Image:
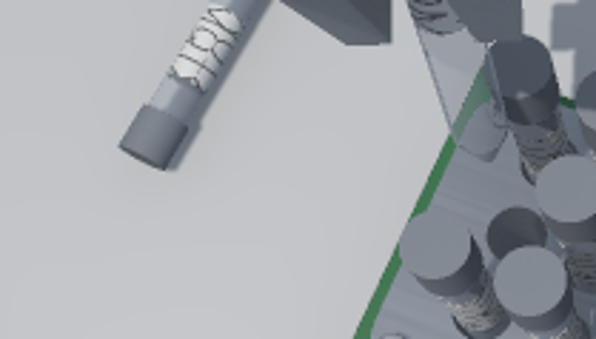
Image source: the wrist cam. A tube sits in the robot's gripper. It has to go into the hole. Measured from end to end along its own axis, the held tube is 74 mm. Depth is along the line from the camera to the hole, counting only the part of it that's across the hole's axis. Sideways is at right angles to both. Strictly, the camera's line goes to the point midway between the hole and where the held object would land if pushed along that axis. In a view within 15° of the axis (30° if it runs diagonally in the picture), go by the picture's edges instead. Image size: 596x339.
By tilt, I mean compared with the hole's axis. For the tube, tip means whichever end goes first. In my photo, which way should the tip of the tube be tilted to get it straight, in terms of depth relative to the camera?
Away from the camera

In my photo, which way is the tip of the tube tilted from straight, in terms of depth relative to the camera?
Toward the camera

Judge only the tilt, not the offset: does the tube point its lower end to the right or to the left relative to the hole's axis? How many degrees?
5° left

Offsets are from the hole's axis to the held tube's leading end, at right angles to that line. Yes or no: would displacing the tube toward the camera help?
Yes

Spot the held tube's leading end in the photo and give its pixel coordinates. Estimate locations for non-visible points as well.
(488, 156)

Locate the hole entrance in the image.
(516, 235)

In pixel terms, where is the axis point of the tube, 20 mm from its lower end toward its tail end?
(466, 82)

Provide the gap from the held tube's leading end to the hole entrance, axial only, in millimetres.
29.8

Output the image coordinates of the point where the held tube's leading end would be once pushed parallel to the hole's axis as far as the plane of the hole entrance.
(515, 215)
